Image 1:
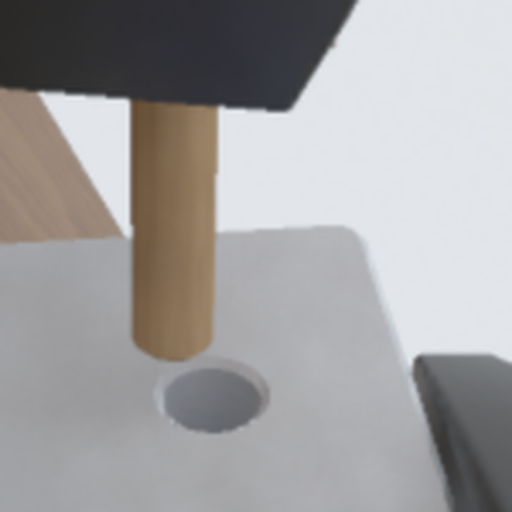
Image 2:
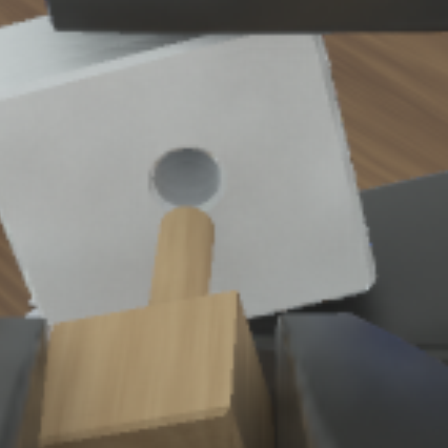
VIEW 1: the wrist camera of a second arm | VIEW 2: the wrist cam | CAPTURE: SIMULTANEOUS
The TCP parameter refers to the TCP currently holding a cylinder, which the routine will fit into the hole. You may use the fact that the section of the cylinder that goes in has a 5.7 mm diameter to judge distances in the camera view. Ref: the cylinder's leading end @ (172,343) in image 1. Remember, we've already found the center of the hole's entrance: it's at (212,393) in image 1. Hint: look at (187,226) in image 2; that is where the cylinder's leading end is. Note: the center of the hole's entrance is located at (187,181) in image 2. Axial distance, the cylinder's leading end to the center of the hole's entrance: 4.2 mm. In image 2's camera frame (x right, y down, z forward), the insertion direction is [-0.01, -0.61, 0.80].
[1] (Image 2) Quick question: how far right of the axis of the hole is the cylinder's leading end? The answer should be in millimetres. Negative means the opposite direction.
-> -0.2
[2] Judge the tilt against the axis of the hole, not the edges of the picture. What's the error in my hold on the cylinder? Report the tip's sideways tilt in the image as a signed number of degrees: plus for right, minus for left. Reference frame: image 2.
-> 5°
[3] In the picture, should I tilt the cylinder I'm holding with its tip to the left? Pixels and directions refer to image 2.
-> Yes
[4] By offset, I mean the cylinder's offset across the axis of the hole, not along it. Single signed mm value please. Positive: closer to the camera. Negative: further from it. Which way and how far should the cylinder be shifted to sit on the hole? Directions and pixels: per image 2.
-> 2.9
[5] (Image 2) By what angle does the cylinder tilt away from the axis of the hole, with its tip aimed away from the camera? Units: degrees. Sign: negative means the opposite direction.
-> -1
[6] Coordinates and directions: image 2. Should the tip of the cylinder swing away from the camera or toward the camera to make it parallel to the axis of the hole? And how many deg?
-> Away, 1 degree
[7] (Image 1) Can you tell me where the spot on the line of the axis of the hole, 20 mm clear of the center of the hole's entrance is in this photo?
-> (218,154)
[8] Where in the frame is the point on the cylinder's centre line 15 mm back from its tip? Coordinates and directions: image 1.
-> (173,150)
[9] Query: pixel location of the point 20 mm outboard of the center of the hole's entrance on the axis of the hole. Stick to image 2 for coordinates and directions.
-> (191,290)
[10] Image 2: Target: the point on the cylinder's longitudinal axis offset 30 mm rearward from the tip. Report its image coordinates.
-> (166,413)
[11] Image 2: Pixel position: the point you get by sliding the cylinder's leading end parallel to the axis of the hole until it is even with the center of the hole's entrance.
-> (186,205)
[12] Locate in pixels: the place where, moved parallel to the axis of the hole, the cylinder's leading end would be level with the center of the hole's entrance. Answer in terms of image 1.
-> (172,388)
